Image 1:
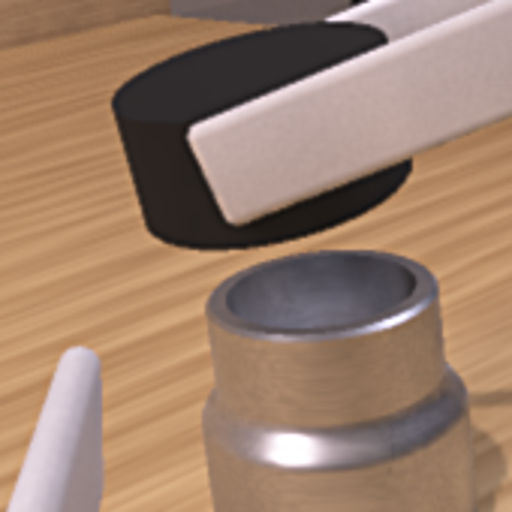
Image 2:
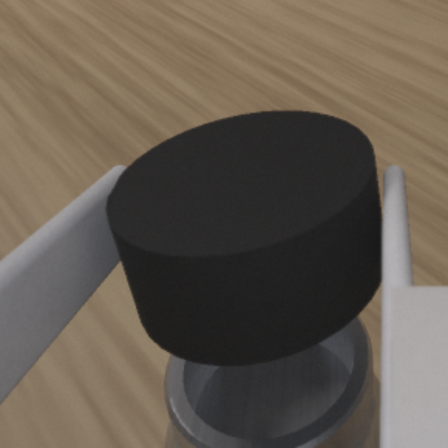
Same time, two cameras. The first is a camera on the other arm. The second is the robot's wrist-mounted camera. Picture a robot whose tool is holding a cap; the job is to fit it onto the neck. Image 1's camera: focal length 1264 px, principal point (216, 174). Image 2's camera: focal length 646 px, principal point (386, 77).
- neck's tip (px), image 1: (320, 288)
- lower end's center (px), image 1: (277, 189)
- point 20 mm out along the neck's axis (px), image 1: (307, 178)
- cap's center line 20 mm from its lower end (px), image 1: (250, 78)
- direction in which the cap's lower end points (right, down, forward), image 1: [0.24, 0.91, 0.34]
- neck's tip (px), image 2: (270, 357)
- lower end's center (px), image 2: (265, 268)
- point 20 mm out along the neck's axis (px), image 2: (260, 284)
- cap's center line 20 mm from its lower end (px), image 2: (246, 179)
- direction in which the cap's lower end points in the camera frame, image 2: [0.09, 0.91, 0.40]
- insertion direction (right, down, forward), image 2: [0.00, 0.87, 0.49]
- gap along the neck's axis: 19 mm
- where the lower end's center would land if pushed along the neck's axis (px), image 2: (273, 334)
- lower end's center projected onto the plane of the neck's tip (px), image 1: (289, 291)

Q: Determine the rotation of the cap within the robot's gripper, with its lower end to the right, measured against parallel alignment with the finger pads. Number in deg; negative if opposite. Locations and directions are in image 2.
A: +5

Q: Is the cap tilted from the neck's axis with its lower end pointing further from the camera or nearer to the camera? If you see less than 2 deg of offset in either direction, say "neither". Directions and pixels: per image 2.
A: nearer

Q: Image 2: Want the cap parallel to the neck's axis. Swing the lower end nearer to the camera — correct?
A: no

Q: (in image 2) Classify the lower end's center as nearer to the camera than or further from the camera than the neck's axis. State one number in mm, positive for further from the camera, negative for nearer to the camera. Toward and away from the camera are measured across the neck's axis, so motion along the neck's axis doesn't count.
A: +5
